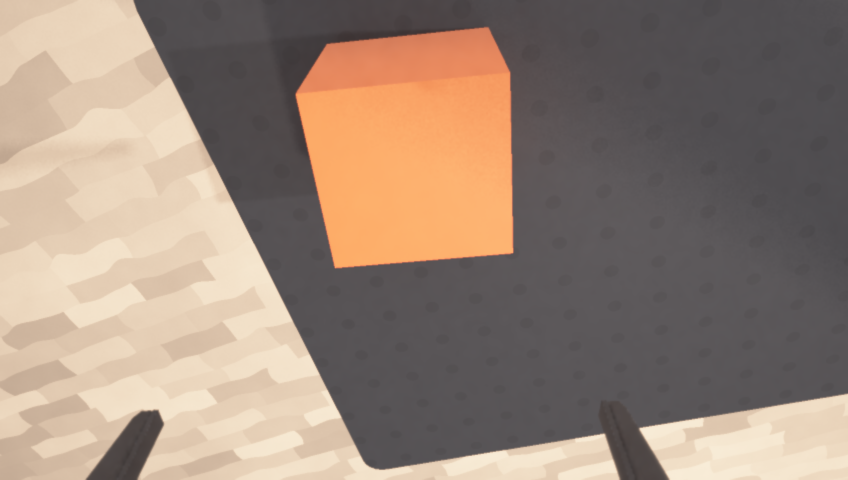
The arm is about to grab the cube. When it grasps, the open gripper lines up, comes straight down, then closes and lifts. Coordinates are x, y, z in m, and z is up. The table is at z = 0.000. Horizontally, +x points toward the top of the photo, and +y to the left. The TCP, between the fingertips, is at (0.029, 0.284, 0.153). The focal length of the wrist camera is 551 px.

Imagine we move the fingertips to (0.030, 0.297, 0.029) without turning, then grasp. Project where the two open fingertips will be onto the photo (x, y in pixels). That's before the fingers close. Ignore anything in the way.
(260, 143) and (474, 138)

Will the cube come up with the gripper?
No.

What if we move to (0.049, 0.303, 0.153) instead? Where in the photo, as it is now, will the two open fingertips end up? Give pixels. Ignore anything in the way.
(12, 331) and (502, 321)

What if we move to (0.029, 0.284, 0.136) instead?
(194, 350) and (577, 342)
